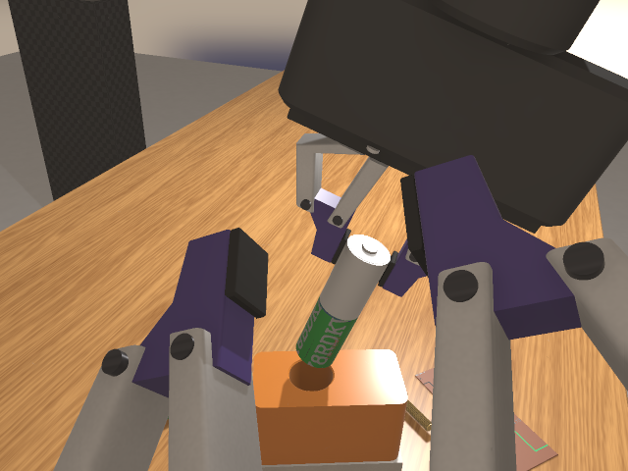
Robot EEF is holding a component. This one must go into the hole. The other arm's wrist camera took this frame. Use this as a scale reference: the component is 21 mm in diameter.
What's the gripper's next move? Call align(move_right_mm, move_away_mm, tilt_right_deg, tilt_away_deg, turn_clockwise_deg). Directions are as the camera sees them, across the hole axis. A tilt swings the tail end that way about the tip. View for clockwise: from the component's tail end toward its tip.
align(-1.5, -5.7, -18, 5, 0)
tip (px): [315, 352]
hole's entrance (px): [311, 374]
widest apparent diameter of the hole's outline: 44 px
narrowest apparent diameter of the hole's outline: 31 px
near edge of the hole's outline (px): [310, 390]
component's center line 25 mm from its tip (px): [332, 318]
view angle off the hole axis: 46.1°
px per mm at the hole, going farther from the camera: 1.4
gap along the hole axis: 10 mm
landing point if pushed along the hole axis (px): [314, 366]
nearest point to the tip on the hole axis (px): [311, 359]
